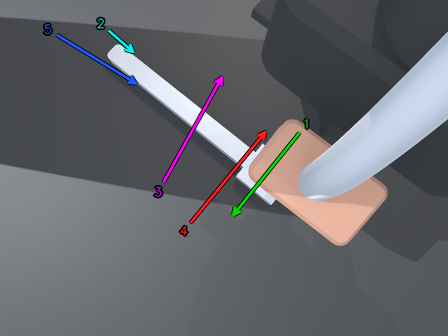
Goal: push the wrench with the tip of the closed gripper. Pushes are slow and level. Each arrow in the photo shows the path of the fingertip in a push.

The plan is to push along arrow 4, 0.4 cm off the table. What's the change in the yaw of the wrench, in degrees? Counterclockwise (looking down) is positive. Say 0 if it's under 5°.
27
